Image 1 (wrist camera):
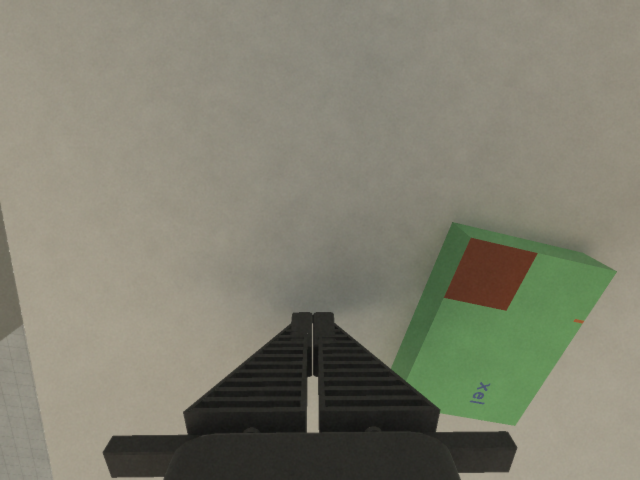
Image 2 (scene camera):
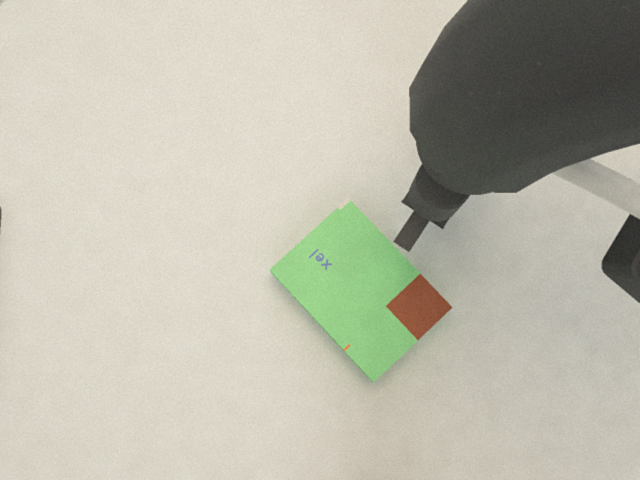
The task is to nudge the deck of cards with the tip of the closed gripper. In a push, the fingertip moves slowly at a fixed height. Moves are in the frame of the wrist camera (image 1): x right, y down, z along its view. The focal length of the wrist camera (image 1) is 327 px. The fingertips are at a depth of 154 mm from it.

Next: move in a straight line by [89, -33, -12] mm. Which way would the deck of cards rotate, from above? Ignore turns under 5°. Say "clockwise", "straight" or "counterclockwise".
clockwise

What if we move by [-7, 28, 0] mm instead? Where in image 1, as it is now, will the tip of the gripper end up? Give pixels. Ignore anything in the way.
[297, 386]

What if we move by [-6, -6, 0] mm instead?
[299, 313]

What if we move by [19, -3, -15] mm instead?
[356, 328]

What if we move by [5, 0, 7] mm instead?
[324, 322]
